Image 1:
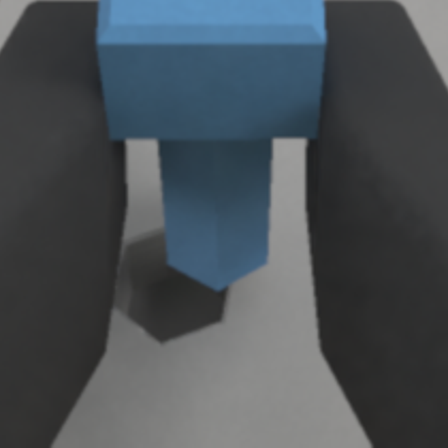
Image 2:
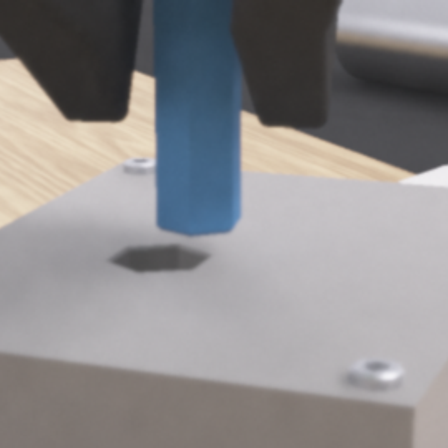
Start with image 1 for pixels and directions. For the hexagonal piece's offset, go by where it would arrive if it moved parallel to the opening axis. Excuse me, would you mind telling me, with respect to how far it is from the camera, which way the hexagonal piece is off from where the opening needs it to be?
Too far from the camera
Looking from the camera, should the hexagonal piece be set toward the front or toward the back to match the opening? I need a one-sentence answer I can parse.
It should be set toward the front.
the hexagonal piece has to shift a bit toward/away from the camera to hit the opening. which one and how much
toward, 3 mm
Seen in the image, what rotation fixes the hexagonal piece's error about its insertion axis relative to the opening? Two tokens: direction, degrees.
clockwise 10
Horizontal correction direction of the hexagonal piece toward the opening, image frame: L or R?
L
